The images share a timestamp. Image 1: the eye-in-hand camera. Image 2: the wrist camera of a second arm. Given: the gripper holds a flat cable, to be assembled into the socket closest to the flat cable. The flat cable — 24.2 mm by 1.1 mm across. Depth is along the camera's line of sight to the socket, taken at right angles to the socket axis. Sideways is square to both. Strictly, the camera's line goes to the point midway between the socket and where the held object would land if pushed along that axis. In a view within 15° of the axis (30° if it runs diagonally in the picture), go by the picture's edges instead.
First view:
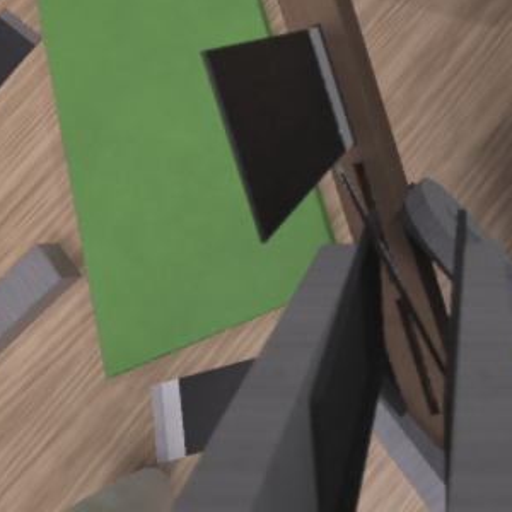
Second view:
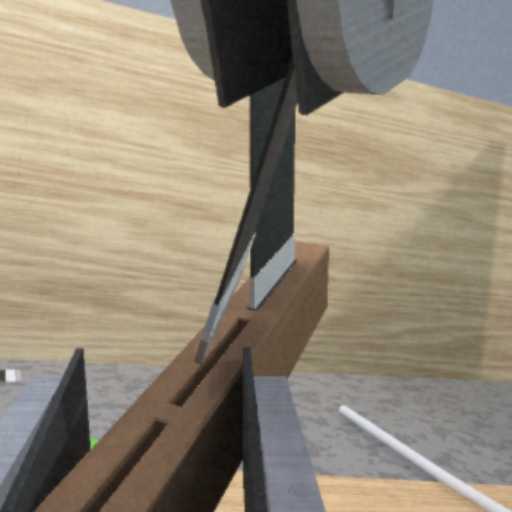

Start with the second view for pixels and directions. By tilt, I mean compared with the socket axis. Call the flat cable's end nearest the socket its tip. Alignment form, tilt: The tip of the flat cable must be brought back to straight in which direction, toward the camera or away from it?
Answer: The tip must be brought back 8° toward the camera.

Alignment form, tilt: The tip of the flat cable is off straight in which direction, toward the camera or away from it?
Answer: The tip is off straight by 8° away from the camera.

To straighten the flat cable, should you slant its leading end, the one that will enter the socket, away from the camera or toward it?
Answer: toward

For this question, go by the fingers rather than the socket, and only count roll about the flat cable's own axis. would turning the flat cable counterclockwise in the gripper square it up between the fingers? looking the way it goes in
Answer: no

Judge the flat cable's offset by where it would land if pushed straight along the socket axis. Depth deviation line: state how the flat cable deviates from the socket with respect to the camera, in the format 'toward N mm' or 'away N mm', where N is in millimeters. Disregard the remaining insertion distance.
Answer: away 2.7 mm

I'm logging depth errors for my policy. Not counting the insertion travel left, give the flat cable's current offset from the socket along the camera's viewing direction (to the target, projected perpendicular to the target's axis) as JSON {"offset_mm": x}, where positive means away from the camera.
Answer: {"offset_mm": 2.7}

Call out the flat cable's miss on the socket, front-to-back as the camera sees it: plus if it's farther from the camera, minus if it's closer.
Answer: +2.7 mm

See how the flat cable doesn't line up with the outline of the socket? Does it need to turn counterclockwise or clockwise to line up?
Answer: clockwise

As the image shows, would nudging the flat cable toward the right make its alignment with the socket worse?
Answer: Yes

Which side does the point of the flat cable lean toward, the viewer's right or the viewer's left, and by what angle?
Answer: The viewer's left, 16°

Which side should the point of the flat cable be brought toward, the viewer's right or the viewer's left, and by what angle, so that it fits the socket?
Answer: The viewer's right, 16°
